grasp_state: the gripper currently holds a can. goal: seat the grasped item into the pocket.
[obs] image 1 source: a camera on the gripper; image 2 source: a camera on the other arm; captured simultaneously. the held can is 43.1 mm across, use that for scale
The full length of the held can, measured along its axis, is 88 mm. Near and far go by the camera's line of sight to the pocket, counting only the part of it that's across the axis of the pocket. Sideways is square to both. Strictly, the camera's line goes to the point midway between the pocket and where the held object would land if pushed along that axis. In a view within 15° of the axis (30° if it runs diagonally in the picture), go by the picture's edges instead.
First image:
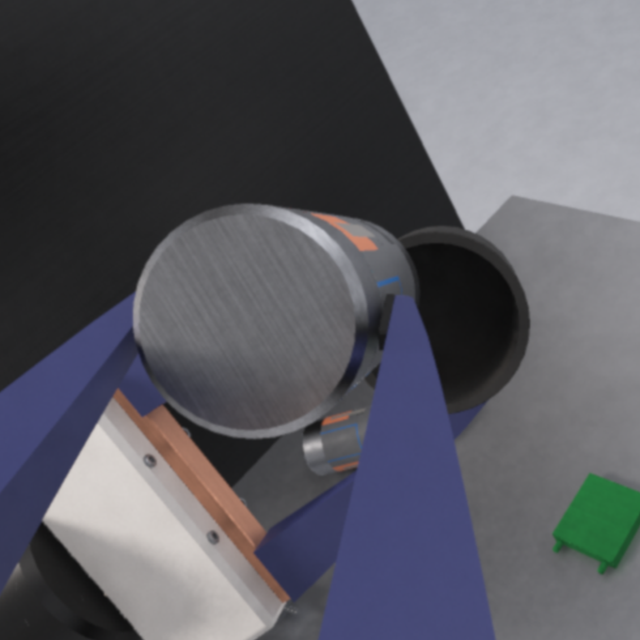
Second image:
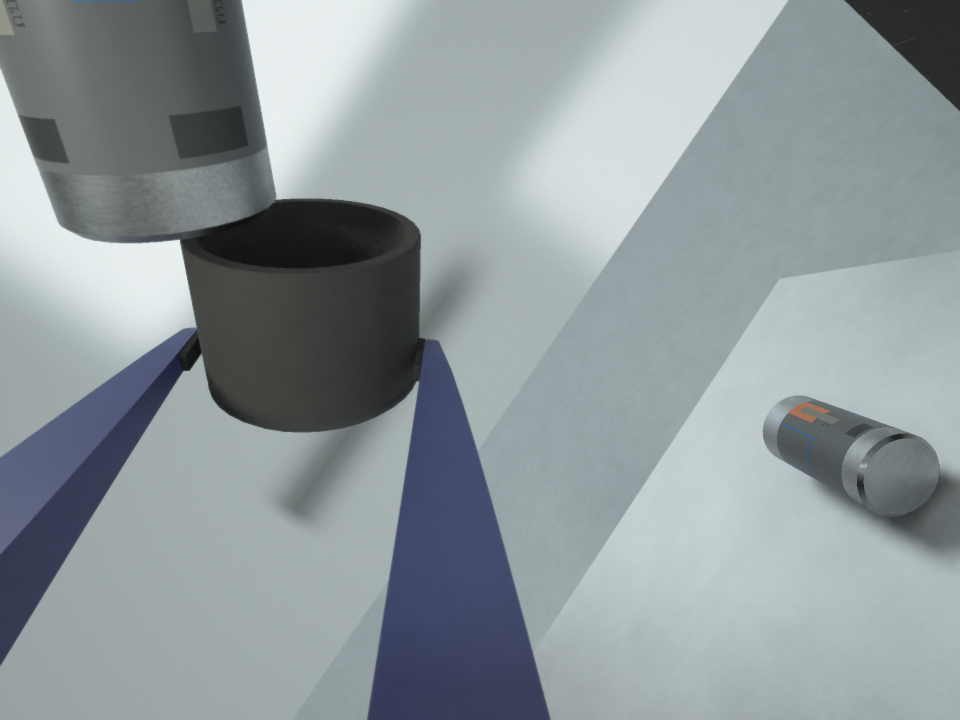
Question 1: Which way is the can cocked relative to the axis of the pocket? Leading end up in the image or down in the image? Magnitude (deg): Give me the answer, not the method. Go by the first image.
Down, 3 deg
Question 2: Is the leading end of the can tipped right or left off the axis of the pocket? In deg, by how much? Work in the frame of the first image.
Right, 2 deg
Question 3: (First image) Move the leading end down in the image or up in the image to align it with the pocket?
Down
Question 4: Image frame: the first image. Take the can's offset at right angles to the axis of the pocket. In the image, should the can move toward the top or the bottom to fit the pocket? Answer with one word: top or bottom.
bottom
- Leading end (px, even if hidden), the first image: (347, 292)
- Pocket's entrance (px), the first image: (437, 324)
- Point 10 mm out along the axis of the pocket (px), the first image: (435, 330)
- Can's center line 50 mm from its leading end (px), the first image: (302, 306)
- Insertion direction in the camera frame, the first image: [-0.03, -0.14, 0.99]
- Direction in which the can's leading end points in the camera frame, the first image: [0.01, -0.08, 1.00]
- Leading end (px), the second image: (175, 213)
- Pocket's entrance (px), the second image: (305, 230)
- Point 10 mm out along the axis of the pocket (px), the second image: (302, 189)
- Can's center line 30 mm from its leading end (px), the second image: (135, 60)
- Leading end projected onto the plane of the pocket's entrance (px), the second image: (181, 244)
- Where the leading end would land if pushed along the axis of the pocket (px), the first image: (350, 289)
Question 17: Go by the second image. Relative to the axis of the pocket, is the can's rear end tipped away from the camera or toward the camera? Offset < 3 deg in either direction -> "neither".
neither
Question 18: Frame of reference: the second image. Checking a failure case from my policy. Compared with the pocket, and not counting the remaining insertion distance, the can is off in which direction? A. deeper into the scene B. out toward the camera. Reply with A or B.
B
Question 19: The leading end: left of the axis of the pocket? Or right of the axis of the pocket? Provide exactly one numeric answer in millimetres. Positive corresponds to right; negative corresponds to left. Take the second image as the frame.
-27.7
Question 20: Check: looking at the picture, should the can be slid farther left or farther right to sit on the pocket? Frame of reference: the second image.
Farther right
